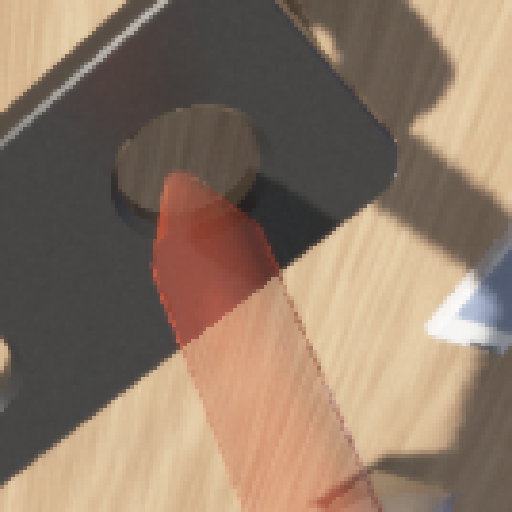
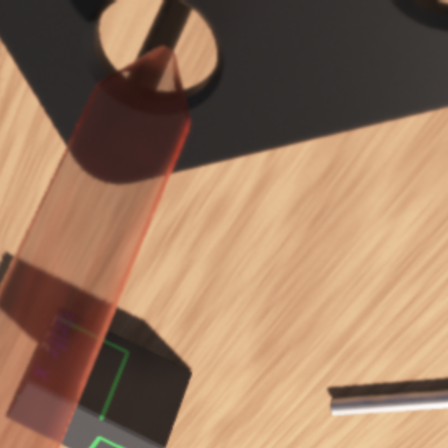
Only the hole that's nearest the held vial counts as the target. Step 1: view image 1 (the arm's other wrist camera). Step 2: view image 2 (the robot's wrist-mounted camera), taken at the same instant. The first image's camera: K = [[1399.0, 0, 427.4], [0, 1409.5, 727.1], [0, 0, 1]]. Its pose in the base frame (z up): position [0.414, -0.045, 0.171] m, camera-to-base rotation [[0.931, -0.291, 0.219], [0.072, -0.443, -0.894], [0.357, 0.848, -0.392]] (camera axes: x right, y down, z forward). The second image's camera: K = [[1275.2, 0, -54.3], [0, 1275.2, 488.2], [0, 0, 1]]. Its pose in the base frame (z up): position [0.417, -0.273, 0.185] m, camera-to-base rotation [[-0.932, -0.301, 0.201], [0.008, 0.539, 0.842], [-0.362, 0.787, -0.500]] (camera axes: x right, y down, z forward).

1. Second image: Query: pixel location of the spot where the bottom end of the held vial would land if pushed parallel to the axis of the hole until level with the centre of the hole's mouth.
(164, 56)

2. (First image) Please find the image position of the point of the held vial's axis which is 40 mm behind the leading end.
(289, 456)

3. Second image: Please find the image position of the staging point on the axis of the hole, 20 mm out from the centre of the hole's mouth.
(106, 154)

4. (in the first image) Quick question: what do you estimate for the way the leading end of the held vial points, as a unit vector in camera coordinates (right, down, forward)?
[-0.35, -0.85, 0.39]

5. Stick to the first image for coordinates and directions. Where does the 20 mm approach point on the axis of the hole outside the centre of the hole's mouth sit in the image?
(246, 306)

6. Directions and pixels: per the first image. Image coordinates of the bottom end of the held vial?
(179, 183)

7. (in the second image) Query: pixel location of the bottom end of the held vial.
(164, 57)

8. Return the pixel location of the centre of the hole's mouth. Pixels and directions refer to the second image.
(151, 55)

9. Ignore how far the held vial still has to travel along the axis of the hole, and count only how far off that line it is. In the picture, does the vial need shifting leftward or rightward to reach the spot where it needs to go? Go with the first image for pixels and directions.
It needs shifting rightward.

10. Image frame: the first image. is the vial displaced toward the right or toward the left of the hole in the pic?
toward the left

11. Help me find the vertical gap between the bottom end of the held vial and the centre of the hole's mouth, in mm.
0.2 mm

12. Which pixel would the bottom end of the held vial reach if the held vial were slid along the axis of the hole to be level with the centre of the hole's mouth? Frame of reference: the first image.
(178, 182)

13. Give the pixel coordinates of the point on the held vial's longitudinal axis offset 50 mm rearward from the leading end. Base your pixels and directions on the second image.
(42, 333)

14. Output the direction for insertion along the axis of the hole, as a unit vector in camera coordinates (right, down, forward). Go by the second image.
[0.36, -0.79, 0.50]

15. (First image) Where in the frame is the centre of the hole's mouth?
(193, 177)

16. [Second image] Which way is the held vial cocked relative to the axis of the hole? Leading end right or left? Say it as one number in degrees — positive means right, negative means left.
-0.2
